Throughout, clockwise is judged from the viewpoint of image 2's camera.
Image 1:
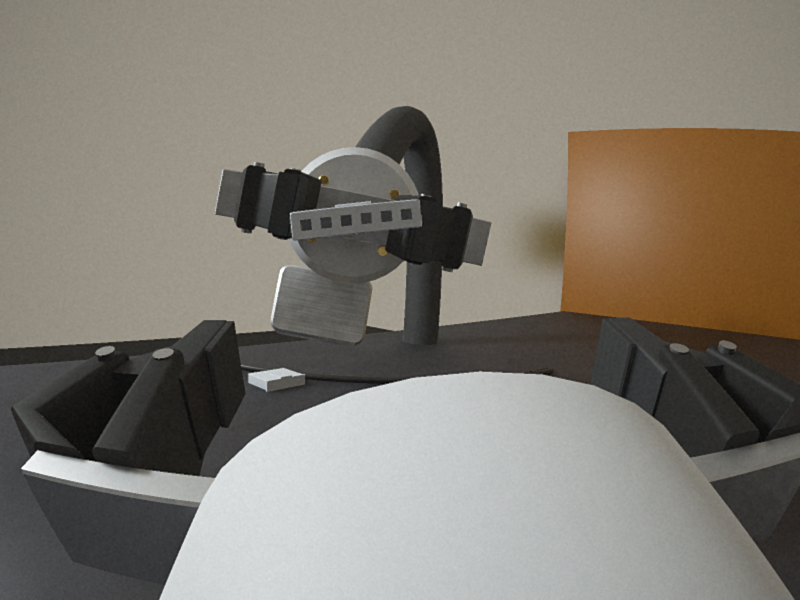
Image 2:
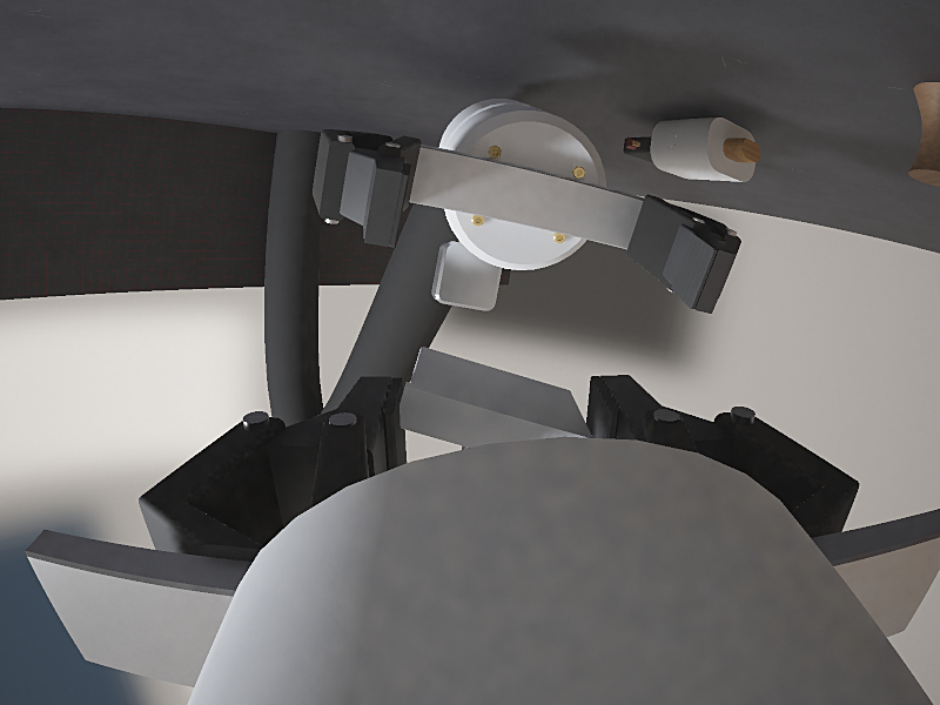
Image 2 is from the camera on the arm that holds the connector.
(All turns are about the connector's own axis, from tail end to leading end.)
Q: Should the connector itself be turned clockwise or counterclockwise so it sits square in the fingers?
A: counterclockwise

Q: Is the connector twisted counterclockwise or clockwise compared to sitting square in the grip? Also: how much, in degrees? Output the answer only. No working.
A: clockwise, 17°

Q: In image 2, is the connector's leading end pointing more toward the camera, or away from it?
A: away
